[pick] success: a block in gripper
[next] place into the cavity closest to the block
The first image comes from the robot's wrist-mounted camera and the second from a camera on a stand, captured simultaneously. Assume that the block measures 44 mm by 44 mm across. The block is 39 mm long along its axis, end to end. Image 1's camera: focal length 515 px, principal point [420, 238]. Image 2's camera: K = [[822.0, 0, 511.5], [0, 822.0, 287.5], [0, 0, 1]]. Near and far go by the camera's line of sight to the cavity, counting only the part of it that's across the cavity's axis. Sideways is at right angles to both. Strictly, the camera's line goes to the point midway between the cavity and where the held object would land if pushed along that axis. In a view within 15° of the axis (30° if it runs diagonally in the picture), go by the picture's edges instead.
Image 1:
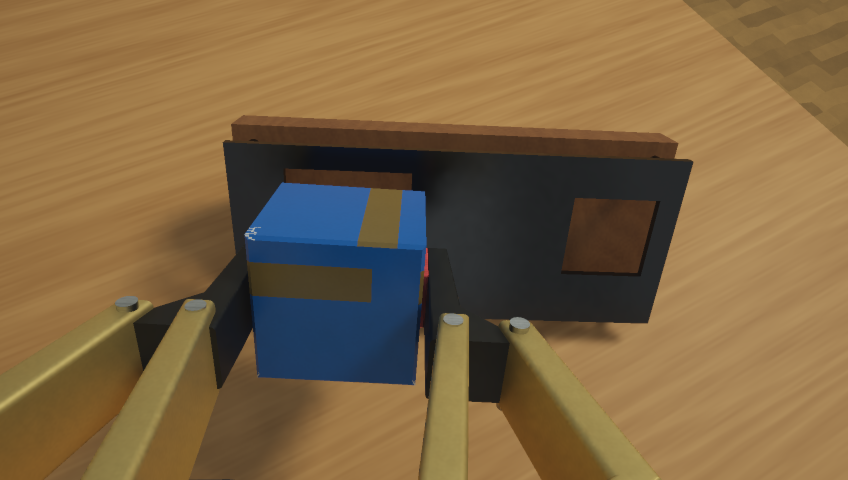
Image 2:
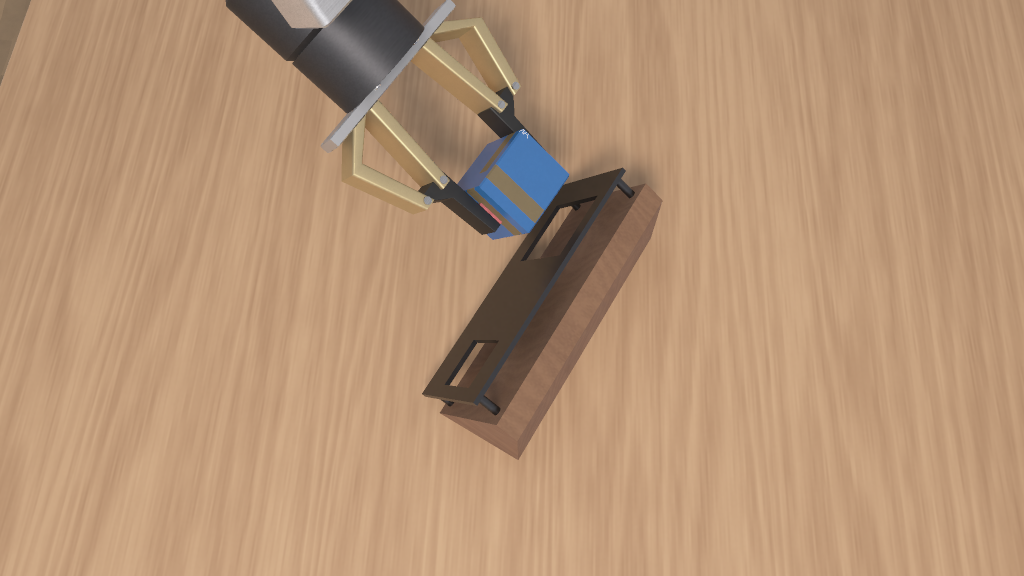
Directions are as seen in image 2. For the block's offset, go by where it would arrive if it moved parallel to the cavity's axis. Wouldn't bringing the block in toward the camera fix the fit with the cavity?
No

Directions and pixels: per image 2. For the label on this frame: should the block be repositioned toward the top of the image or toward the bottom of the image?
Top

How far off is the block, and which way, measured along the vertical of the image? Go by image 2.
2.1 mm toward the bottom

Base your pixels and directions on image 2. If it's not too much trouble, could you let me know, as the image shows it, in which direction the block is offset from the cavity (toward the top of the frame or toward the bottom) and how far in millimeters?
Toward the bottom of the frame, 2.1 mm
